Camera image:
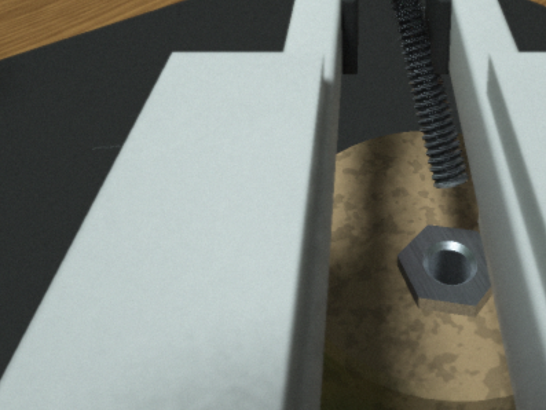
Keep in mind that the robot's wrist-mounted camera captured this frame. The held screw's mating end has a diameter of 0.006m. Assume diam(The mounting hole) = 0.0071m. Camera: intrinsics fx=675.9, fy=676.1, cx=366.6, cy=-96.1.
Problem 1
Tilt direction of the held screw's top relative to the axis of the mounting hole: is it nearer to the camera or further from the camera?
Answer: Further
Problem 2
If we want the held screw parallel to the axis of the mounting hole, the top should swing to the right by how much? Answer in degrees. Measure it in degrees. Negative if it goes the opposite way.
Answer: +18
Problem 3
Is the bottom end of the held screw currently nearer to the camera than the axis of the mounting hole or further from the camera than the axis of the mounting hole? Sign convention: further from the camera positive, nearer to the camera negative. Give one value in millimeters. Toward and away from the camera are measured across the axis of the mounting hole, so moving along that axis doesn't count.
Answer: +1
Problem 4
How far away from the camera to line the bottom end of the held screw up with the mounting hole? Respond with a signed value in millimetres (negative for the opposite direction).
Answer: -1
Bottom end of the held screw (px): (451, 183)
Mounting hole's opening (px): (449, 262)
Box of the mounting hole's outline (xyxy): [428, 245, 471, 280]
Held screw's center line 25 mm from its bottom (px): (412, 27)
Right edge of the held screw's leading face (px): (469, 179)
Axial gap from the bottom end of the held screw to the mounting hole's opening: 15 mm
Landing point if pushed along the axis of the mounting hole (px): (448, 258)
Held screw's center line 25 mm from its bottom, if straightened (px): (458, 43)
